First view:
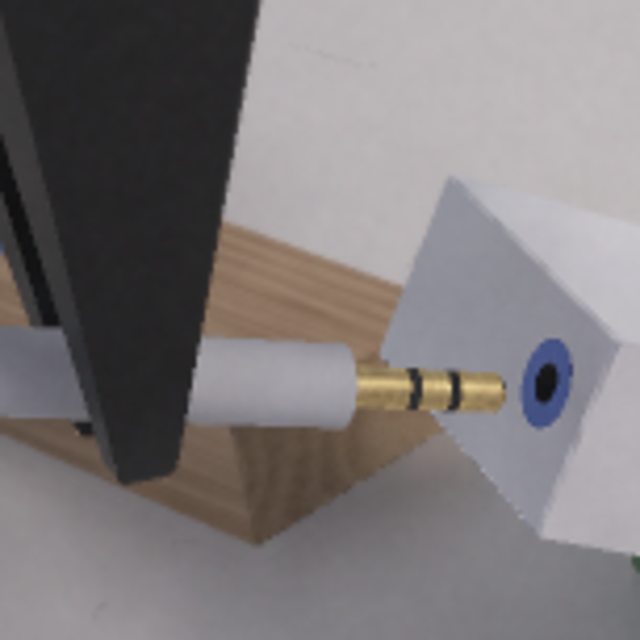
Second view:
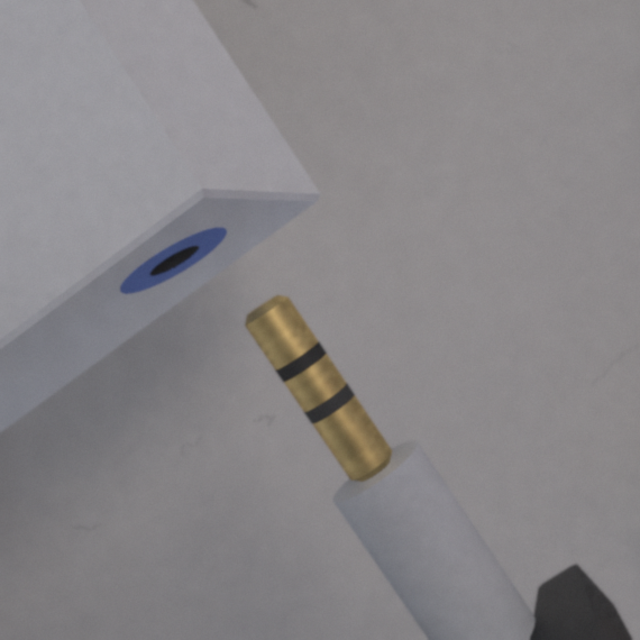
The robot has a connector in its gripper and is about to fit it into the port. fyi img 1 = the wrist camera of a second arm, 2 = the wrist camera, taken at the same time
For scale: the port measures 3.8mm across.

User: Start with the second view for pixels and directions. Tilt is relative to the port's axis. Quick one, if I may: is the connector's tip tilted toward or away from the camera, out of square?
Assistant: Toward
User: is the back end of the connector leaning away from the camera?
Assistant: yes
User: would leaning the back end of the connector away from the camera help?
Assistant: no
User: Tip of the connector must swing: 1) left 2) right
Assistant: 2
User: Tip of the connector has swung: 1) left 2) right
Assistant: 1
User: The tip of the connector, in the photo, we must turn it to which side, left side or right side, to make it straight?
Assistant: right
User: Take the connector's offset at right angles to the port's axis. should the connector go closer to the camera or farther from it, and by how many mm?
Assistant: farther from the camera, 0.8 mm
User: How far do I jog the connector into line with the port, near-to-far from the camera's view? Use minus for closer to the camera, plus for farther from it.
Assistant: +0.8 mm
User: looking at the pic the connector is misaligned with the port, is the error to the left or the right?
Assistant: to the right
